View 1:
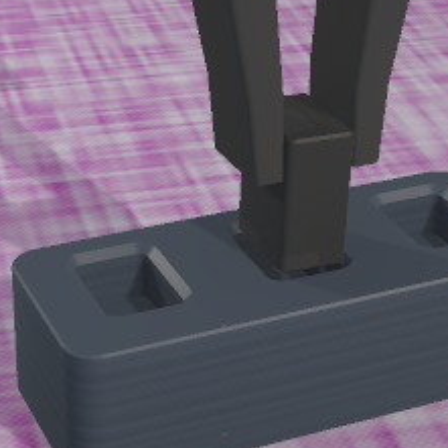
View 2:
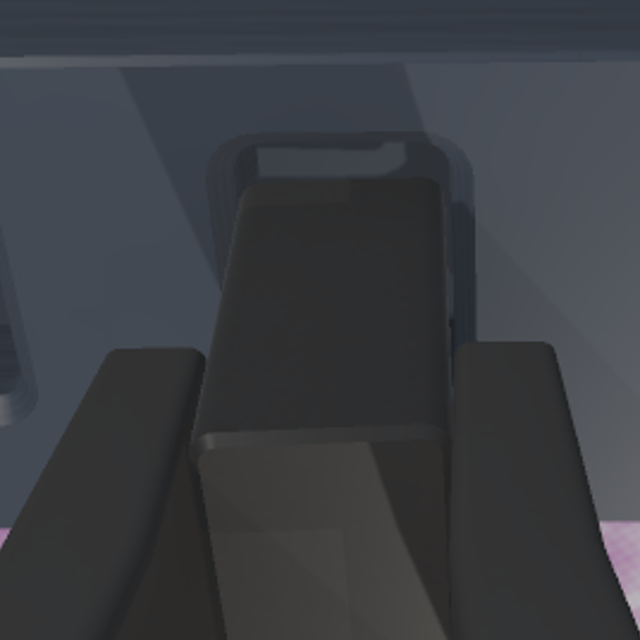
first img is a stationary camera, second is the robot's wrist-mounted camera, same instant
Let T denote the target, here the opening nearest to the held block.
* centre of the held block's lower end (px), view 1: [289, 245]
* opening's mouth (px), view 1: [286, 245]
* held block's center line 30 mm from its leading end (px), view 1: [298, 126]
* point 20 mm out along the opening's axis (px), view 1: [288, 167]
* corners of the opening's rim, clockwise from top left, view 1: [229, 227], [296, 214], [346, 262], [275, 278]
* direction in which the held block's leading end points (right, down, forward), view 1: [-0.04, 0.92, 0.40]
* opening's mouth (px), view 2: [348, 286]
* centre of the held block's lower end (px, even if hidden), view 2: [351, 300]
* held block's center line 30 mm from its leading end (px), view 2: [335, 548]
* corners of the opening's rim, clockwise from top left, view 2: [227, 155], [448, 153], [456, 403], [258, 406]
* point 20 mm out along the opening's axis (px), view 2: [326, 437]
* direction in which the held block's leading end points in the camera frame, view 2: [-0.05, -0.54, 0.84]
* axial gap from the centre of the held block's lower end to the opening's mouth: 0.4 mm
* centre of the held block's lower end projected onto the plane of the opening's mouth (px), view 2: [352, 297]
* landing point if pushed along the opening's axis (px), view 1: [289, 246]
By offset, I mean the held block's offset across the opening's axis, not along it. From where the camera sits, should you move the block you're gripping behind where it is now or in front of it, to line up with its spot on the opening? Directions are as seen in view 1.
Behind
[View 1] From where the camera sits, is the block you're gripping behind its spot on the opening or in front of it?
In front
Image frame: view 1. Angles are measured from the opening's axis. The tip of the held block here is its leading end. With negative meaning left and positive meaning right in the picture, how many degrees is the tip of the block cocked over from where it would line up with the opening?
-2°
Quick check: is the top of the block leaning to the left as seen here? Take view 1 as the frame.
No.
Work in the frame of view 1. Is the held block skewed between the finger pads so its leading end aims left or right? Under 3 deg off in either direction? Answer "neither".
neither
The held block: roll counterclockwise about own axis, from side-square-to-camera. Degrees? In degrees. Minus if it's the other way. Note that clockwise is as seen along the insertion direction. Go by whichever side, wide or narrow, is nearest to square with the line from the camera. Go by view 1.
28
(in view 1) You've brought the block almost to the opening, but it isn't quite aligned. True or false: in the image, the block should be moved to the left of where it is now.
True
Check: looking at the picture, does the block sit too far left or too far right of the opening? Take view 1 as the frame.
Too far right
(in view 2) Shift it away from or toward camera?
Toward
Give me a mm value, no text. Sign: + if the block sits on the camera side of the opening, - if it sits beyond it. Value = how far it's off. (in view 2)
-1.0
